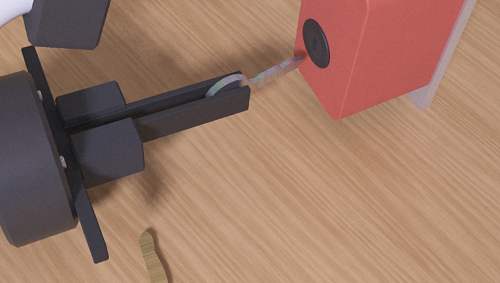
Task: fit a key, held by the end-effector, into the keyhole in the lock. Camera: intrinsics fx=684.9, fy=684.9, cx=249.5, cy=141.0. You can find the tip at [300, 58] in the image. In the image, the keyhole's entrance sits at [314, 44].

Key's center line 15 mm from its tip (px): [273, 73]
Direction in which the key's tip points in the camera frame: [0.85, -0.46, 0.25]
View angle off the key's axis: 69°
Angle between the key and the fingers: 10°
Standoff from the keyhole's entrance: 6.2 mm
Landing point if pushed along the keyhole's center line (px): [312, 54]
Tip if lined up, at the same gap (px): [302, 48]

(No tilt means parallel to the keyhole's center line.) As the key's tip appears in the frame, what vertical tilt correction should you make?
Tip tilted down

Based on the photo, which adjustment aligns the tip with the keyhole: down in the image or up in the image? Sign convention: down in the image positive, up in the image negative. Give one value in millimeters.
-4.2

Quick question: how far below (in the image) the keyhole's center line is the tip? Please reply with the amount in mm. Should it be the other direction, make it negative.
+4.2

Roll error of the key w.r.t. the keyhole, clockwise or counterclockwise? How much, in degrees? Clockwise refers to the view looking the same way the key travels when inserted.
Can't tell exactly from this view: probably between 21° clockwise and 8° counterclockwise. A closer look or another angle would help.

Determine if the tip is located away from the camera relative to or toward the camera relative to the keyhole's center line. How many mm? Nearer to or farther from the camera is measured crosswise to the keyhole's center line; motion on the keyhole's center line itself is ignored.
Away, 6.0 mm
